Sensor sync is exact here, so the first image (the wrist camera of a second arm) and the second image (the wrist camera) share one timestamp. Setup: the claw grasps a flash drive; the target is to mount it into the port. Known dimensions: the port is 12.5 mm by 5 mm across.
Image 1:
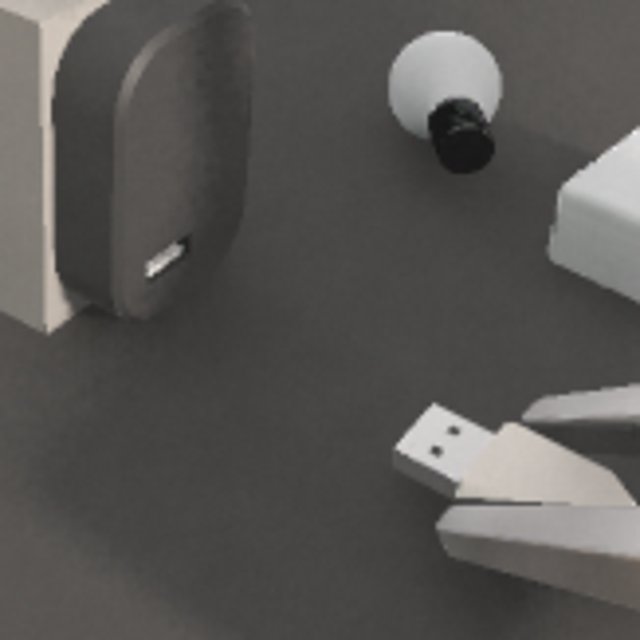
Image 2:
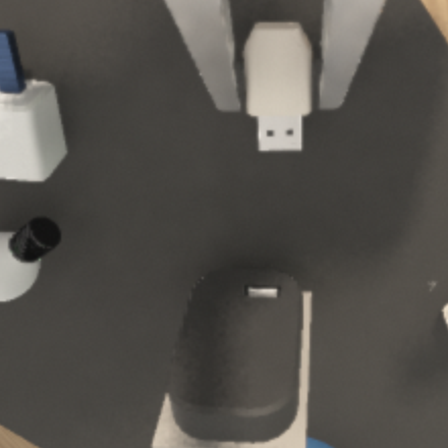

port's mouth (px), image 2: (261, 290)
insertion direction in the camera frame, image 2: [0.02, 0.83, 0.56]
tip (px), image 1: (411, 434)
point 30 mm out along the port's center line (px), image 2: (258, 221)
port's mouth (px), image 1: (168, 259)
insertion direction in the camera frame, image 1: [-0.79, -0.35, 0.51]
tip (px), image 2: (280, 146)
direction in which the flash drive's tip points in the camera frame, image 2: [0.02, 0.84, 0.54]
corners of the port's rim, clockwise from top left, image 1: (146, 263), (190, 232), (189, 255), (146, 287)

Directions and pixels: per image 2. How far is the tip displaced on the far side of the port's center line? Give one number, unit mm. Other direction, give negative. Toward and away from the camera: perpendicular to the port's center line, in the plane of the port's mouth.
4

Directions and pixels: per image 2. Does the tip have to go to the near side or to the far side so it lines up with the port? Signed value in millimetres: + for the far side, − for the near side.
-4

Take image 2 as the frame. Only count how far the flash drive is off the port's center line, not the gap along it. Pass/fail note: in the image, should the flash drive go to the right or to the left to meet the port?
To the left
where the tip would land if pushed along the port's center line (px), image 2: (283, 281)
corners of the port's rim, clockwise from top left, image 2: (244, 284), (280, 286), (279, 297), (242, 295)
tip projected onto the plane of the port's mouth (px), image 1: (143, 299)

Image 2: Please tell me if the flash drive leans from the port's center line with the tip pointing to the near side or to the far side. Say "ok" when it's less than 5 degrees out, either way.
ok
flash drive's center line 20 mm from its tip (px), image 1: (528, 494)
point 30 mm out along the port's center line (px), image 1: (311, 327)

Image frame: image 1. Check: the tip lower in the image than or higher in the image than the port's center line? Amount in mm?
lower, 8 mm

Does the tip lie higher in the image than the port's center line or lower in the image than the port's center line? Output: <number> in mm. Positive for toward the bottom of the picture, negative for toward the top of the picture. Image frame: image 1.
8
